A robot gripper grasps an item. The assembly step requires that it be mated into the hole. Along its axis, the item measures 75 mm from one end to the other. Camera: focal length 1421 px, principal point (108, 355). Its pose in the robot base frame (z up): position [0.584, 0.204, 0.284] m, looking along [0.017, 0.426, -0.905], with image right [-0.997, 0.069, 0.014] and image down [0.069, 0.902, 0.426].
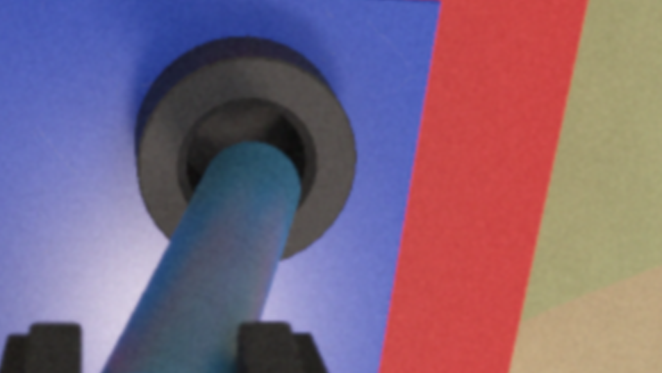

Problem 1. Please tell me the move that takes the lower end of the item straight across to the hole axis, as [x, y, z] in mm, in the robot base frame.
[0.2, -1.9, 0.0]

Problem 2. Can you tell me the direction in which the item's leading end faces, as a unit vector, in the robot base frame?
[-0.23, 0.02, -0.97]

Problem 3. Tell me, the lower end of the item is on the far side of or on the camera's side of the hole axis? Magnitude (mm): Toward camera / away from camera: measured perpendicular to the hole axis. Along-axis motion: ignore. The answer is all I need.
2 mm to the far side

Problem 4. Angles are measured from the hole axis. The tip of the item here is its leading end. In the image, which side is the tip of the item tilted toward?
Right

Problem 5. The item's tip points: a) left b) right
b

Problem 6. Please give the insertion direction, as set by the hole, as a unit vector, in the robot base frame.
[0.00, 0.00, -1.00]

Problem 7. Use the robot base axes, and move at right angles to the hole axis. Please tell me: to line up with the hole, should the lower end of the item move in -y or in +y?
-y

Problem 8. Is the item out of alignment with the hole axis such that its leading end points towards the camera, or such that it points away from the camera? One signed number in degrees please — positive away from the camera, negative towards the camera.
5
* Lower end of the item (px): (251, 188)
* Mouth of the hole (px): (247, 166)
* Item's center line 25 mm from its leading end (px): (225, 252)
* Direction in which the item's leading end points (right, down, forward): [0.22, -0.42, 0.88]
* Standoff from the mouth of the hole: 4 mm
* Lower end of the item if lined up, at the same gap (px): (249, 175)
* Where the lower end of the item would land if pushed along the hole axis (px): (248, 179)
